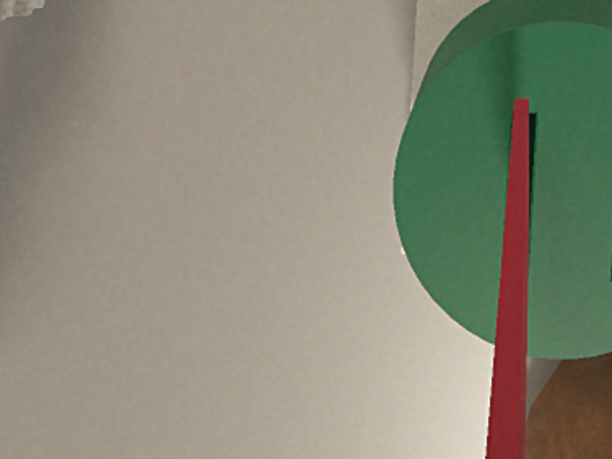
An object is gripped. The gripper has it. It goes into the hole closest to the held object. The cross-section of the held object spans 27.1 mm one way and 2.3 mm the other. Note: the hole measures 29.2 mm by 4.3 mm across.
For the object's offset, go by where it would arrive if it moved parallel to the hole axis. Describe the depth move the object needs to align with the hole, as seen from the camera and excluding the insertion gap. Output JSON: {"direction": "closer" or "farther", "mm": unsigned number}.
{"direction": "farther", "mm": 7}
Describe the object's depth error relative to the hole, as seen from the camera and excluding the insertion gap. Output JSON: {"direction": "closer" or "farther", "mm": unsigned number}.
{"direction": "closer", "mm": 7}
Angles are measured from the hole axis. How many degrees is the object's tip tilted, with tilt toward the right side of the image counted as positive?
2°
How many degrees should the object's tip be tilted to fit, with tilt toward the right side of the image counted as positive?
-2°
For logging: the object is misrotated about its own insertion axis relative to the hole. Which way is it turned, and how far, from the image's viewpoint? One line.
counterclockwise 4 degrees
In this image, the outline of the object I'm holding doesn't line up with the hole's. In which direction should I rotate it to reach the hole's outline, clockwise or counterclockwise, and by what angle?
Clockwise, 4°.
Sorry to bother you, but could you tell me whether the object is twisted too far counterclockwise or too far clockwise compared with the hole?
Counterclockwise
